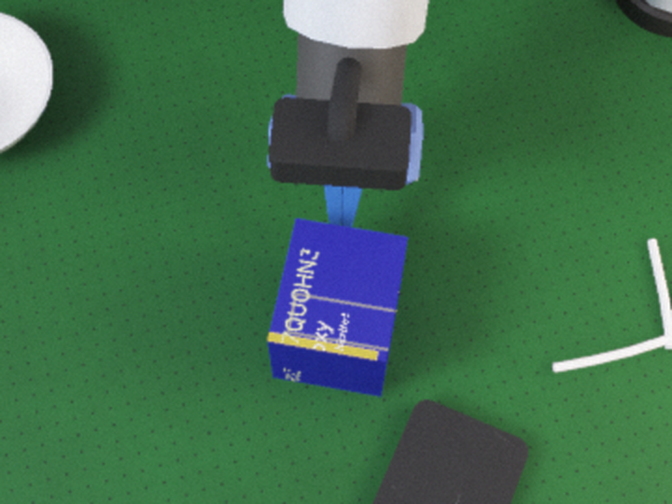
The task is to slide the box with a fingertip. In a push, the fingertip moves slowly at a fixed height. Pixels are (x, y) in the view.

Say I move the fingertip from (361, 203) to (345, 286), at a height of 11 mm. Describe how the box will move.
It slides along with almost no turn.
